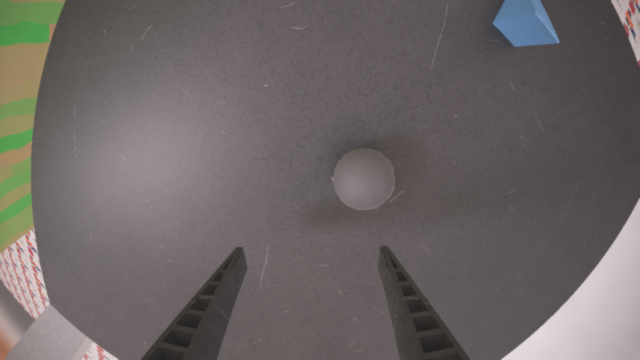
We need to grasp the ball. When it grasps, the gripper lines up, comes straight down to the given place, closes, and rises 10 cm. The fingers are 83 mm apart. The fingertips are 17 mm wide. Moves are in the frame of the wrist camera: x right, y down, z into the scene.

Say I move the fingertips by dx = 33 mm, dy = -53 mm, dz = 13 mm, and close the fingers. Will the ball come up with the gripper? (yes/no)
yes

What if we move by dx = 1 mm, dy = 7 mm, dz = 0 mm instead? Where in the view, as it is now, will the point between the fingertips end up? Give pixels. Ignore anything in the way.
(312, 269)

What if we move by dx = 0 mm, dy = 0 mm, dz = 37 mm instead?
(312, 244)
